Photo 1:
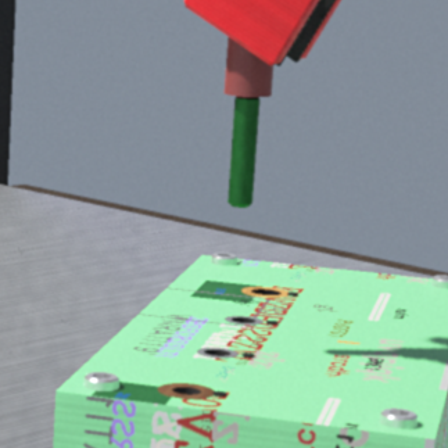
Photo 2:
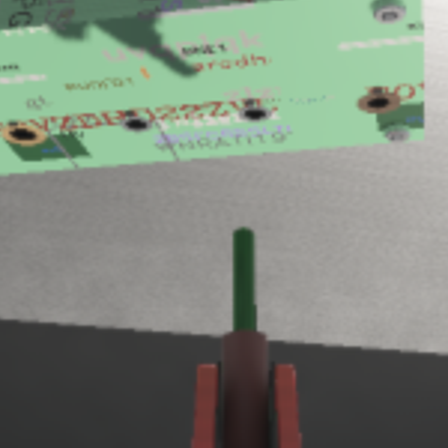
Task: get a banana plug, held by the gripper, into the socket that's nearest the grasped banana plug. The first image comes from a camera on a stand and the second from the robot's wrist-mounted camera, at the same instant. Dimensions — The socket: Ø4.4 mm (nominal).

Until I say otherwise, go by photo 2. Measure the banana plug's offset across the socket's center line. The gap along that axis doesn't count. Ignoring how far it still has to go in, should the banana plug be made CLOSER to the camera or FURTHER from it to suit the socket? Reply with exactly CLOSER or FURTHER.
FURTHER
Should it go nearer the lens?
No
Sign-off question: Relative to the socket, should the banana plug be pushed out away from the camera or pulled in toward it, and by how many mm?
Out away from the camera, 1.2 mm
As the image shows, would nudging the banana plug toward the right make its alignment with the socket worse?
No
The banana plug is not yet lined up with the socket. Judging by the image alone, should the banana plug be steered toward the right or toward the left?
Toward the right
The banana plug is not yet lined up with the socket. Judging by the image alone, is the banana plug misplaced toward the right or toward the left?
Toward the left
